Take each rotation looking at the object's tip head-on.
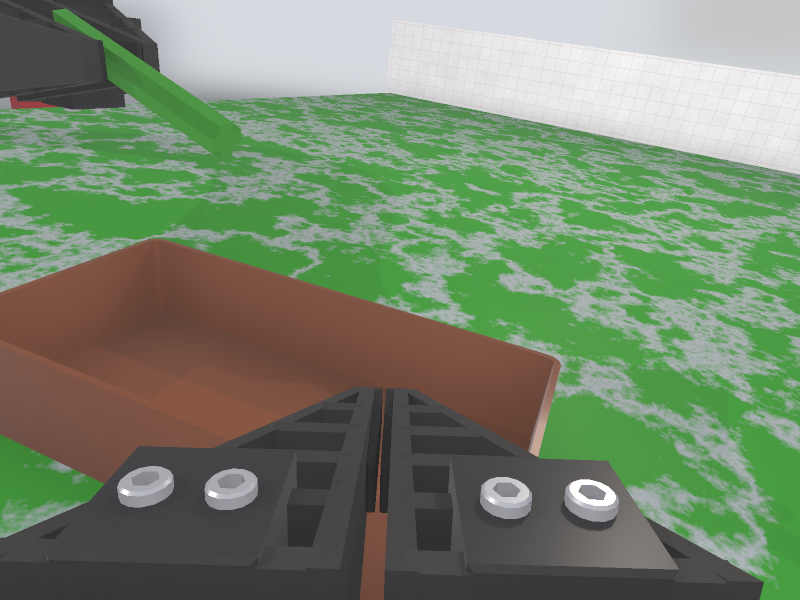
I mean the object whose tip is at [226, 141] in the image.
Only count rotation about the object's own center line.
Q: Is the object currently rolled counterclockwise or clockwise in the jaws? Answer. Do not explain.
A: Counterclockwise
